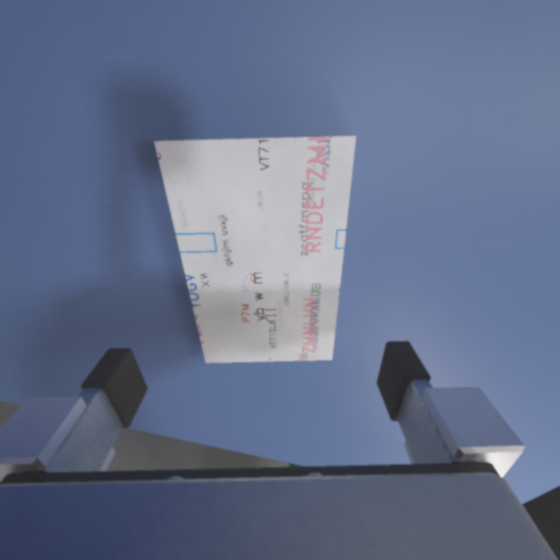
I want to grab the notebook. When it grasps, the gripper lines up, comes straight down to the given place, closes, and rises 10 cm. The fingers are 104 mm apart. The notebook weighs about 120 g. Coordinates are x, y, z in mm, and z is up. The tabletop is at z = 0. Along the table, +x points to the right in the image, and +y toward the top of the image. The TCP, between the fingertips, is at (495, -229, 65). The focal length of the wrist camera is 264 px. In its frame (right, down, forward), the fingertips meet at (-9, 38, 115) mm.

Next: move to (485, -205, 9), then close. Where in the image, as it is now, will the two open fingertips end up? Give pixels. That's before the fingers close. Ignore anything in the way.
(155, 261) and (337, 256)

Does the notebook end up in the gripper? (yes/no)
no

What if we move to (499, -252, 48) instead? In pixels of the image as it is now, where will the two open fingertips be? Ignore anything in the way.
(174, 372) and (369, 367)

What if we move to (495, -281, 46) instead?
(178, 403) and (352, 399)

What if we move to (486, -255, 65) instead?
(137, 406) and (353, 400)

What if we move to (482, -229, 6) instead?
(162, 294) and (327, 290)

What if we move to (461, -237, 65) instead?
(71, 382) and (303, 376)

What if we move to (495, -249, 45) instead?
(166, 364) and (360, 359)

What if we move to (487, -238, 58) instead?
(135, 370) and (355, 364)
